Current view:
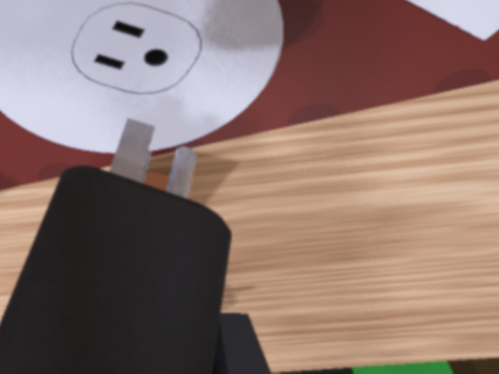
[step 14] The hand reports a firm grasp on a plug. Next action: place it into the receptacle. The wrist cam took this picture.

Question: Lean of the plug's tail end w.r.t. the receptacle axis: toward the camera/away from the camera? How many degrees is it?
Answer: 8° away
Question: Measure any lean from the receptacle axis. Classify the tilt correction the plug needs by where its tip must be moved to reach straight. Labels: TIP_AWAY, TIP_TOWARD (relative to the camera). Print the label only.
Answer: TIP_AWAY
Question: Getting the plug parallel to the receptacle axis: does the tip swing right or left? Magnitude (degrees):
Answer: 20° left
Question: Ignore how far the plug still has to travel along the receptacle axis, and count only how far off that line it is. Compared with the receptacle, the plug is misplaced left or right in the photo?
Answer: Right
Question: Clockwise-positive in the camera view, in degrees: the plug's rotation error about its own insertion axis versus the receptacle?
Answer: -22°
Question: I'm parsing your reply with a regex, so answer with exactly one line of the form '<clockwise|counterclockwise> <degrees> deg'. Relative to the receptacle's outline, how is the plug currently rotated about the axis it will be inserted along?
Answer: counterclockwise 22 deg
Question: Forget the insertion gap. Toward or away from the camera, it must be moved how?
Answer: Toward the camera
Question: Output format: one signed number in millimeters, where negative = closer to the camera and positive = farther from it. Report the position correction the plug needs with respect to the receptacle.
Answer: -4.0
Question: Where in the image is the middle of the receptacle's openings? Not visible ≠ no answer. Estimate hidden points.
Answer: [136, 51]
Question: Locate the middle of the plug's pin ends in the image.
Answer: [161, 143]
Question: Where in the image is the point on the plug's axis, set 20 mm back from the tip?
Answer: [136, 234]
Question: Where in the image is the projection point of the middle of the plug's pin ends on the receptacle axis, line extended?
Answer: [142, 133]
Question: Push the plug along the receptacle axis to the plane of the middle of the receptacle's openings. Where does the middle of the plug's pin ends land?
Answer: [152, 61]
